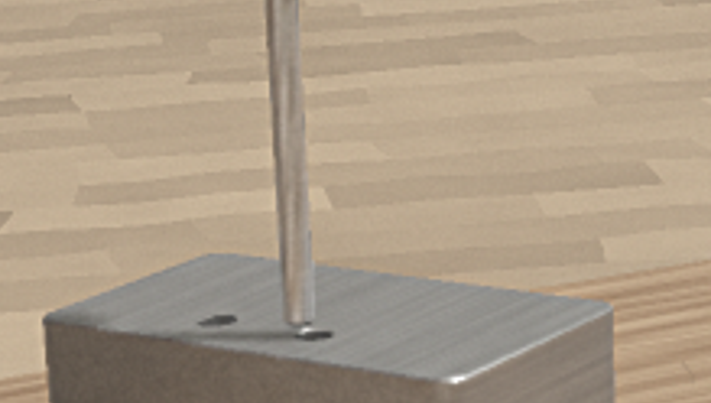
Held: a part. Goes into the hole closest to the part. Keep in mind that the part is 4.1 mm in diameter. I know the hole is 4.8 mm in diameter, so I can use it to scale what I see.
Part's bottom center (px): (299, 323)
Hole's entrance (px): (313, 335)
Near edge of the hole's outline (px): (314, 340)
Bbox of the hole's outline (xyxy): [294, 329, 333, 340]
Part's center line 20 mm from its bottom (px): (290, 164)
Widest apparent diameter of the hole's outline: 39 px
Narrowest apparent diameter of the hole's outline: 10 px
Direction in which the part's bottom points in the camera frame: [0.07, 0.94, 0.33]
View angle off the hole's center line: 74°
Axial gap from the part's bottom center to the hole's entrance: 1.6 mm
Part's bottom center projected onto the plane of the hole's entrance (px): (300, 335)
